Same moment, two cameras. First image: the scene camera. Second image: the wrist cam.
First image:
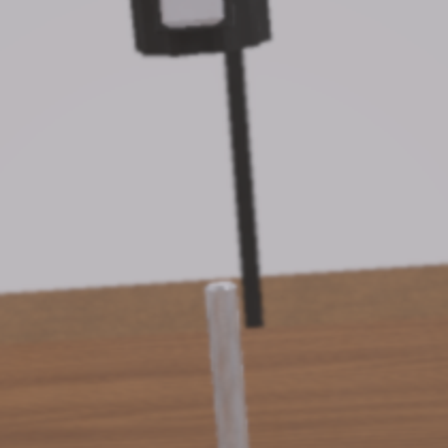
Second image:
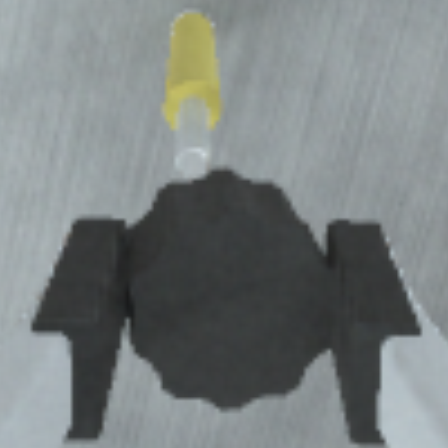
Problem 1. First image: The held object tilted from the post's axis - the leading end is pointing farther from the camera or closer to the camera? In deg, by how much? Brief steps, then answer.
If it were straight, the held object would be seen about 87° from end-on
It's seen about 82° from end-on
Its back end leans 87 - 82 = 5° closer to the camera, so its leading end points farther from the camera
So: farther, 5 degrees

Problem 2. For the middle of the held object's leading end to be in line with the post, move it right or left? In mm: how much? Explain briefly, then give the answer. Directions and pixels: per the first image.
Leading end at (203, 45), post at (220, 284)
Gap along the axis ≈ 47.7 mm
Pushed straight on, it lands at (222, 286)
Its miss has a component of 2.3 px right
Scale that way ≈ 4.99 px/mm
Offset = 2.3 / 4.99 = 0.5 mm
So: left, 0.5 mm

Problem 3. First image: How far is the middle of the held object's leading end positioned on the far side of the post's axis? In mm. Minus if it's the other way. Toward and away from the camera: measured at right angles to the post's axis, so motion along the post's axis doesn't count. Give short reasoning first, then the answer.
The first image: leading end at (203, 45), post at (220, 284)
The second image: leading end at (218, 259), post at (193, 165)
Let g be the gap along the axis, d the offset away from the first image's camera, and s the offset to the right in the first image
s ≈ 0.5 mm
In the first image it looks 46.3 mm out along the axis: 0.98 g + 0.17 d = 46.3
In the second image it looks 3.5 mm across the axis (right is positive): -1.0 d - 0.07 s = 3.5
Solving: g = 47.9 mm, d = -3.5 mm
So: -3.5

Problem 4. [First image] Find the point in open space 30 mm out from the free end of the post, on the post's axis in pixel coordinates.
(208, 135)

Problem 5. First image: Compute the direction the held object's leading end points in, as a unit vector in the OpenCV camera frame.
[0.10, 0.95, 0.29]

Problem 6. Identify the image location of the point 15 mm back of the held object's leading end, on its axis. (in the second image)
(232, 305)

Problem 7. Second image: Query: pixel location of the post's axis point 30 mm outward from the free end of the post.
(193, 221)

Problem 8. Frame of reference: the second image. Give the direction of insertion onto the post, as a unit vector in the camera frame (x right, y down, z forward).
[-0.02, -0.22, 0.98]

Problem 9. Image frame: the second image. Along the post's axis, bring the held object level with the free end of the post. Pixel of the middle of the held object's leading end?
(212, 161)

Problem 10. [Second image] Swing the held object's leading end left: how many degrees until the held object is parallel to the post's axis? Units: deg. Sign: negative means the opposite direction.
-5

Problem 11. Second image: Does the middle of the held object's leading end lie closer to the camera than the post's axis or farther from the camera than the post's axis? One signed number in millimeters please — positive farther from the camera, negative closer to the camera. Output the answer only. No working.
-0.6
